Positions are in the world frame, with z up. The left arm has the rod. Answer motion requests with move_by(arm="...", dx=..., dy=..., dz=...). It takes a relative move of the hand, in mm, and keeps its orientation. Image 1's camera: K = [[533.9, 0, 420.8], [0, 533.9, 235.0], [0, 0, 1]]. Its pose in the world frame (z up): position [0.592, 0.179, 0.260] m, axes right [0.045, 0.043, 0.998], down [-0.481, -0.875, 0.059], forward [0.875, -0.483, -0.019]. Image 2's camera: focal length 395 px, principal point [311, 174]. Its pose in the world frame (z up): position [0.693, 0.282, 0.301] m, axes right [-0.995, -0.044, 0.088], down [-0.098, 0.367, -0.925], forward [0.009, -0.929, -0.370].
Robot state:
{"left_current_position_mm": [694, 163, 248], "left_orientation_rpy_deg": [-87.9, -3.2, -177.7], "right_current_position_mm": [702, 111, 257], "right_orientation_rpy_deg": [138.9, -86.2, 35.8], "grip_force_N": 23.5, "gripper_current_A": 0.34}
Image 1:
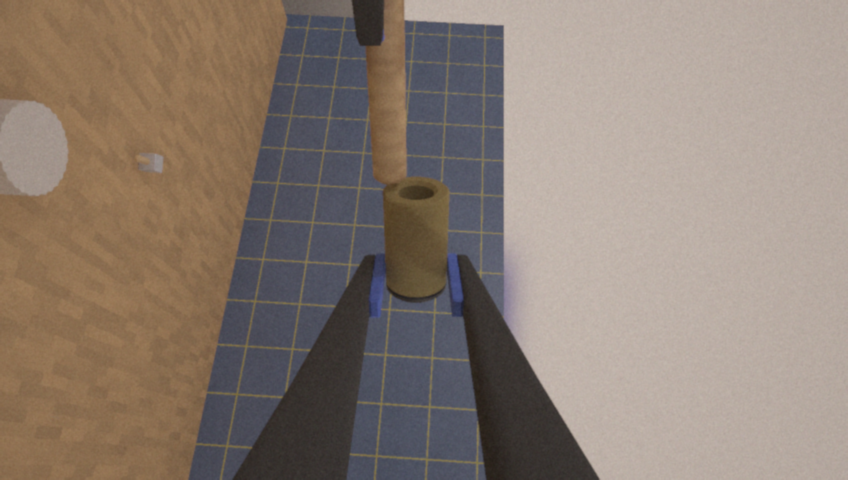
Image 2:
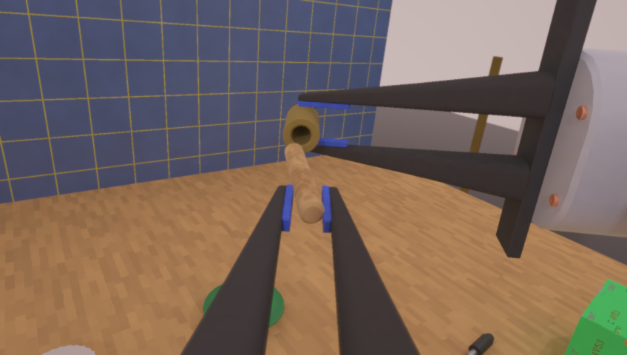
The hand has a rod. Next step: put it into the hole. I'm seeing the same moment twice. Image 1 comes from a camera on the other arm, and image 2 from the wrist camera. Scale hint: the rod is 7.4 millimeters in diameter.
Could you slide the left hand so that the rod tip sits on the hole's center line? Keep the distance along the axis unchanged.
move_by(arm="left", dx=-3, dy=0, dz=6)
